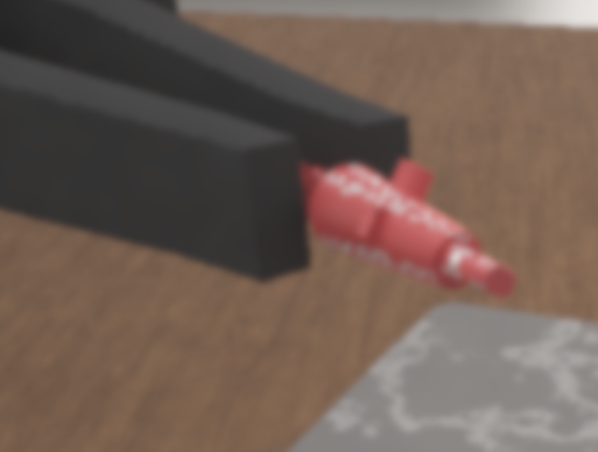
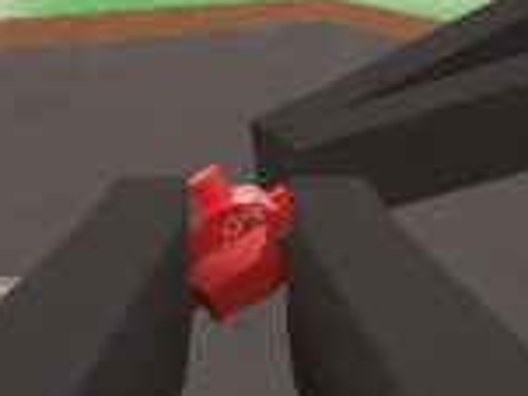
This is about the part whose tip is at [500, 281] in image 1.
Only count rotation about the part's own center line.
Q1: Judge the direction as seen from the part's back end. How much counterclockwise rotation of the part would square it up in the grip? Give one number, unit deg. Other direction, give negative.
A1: -31
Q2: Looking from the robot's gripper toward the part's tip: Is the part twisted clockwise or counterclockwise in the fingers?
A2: Counterclockwise
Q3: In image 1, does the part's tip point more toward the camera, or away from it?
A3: Toward
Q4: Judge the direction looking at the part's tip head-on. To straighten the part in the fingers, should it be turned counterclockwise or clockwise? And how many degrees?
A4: Counterclockwise, 31°
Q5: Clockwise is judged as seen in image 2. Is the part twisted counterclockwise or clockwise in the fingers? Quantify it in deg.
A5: Counterclockwise, 31°
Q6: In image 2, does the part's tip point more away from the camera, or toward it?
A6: Away
